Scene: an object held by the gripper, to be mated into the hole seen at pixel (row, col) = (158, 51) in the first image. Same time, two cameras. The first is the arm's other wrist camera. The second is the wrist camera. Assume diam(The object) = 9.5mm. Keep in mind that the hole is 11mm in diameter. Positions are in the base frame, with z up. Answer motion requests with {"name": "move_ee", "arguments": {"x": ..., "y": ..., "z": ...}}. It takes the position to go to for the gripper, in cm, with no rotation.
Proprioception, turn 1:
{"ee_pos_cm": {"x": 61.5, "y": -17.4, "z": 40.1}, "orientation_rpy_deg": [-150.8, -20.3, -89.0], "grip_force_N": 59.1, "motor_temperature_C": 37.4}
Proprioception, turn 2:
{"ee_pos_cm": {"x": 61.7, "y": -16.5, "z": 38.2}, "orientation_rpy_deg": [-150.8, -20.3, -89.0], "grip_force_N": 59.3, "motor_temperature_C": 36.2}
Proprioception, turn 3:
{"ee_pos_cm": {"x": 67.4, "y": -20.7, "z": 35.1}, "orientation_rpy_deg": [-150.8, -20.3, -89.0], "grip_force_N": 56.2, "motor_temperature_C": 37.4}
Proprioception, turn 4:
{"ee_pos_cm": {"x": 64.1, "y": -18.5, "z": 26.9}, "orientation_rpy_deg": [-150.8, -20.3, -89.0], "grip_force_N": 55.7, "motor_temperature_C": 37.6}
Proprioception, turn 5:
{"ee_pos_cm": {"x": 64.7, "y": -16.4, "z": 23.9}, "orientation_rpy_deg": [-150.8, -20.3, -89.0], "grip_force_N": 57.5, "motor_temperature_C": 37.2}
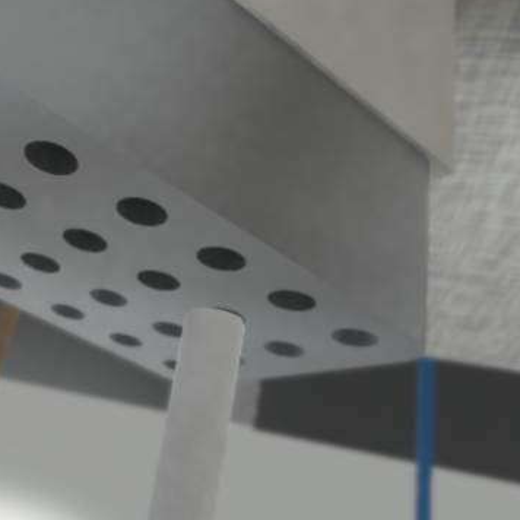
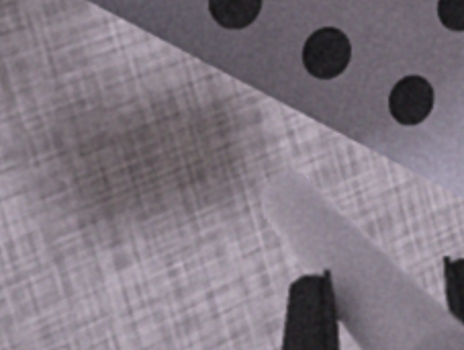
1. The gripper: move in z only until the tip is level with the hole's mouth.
{"name": "move_ee", "arguments": {"x": 64.7, "y": -16.4, "z": 21.3}}

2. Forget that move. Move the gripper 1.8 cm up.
{"name": "move_ee", "arguments": {"x": 64.7, "y": -16.4, "z": 25.7}}
